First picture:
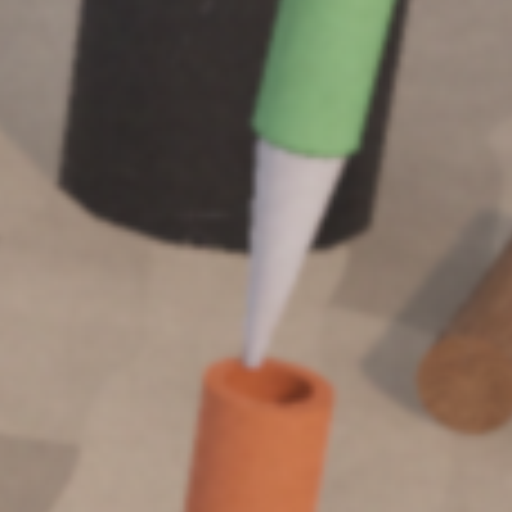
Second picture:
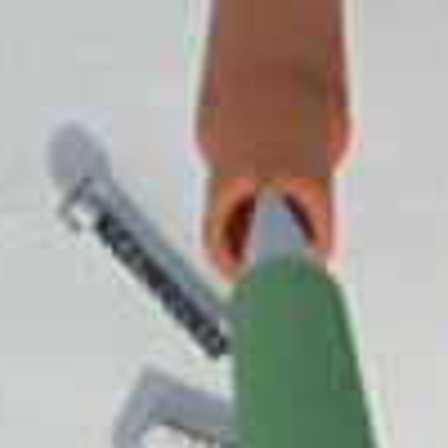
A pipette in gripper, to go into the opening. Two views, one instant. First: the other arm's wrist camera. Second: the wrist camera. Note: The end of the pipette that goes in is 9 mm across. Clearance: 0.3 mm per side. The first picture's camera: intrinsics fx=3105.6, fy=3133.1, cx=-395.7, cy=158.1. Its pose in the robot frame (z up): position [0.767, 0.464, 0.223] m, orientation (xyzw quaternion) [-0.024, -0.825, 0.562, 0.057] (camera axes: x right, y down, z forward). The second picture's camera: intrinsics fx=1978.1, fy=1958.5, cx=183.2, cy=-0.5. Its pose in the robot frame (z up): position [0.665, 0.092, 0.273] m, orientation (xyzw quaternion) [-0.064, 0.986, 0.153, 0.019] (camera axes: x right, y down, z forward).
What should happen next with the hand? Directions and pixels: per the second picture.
Swing the pipette's tail end 4 degrees to the left, pivoting on its tip. Move the pipette 5 mm away from the viewer. Then slide it straight in.
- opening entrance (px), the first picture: [269, 384]
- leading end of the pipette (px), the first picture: [250, 363]
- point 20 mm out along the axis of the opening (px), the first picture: [297, 208]
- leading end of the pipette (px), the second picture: [268, 192]
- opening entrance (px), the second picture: [268, 233]
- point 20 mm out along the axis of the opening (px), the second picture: [265, 321]
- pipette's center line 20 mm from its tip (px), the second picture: [281, 279]
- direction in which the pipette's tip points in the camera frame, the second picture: [-0.02, -0.31, 0.95]
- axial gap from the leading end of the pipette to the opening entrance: 0 mm
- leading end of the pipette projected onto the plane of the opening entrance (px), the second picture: [268, 191]
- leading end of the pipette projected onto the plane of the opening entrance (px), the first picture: [250, 365]
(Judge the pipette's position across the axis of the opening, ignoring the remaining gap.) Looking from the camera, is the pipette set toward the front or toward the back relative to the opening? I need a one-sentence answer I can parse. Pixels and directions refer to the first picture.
It is set toward the back.
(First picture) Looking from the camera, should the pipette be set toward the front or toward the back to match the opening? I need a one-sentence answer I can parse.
It should be set toward the front.
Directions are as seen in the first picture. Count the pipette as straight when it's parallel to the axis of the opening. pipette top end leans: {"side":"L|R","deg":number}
{"side":"R","deg":4}
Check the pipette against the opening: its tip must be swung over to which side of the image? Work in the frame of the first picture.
Right
